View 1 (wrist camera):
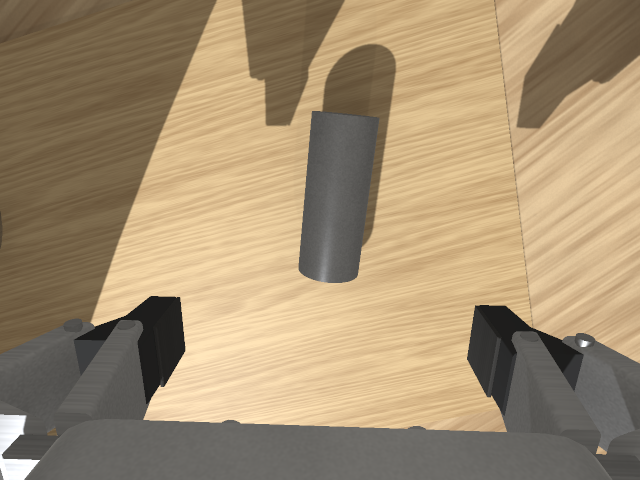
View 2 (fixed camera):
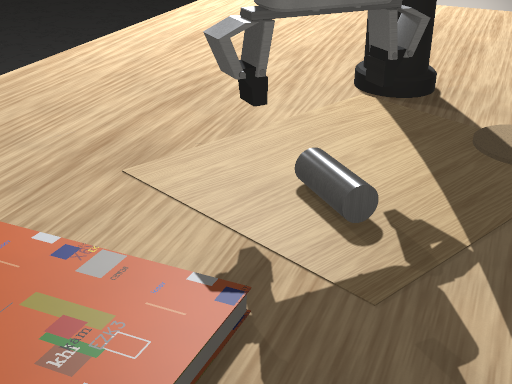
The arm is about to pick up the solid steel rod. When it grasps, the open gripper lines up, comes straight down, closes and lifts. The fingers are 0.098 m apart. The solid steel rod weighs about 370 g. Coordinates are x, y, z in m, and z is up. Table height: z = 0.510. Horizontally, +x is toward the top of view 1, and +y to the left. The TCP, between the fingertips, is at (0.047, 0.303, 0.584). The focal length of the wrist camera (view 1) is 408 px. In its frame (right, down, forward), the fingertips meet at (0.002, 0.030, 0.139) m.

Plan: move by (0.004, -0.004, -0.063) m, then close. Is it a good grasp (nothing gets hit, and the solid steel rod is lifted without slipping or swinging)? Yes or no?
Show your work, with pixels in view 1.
Open fingertips: (234, 251) and (437, 256)
Their height above the table: 0.011 m
Way in: clear.
The fingers overlap it by 0.018 m from their tips.
Width at the pads: 0.029 m
Once gripped, the pads press on it head-on.
Weight: about 370 g
Center of mass: (336, 197), 0.030 m horizontally from the middle of where it's gripped
The pads can hold that.
Answer: Yes
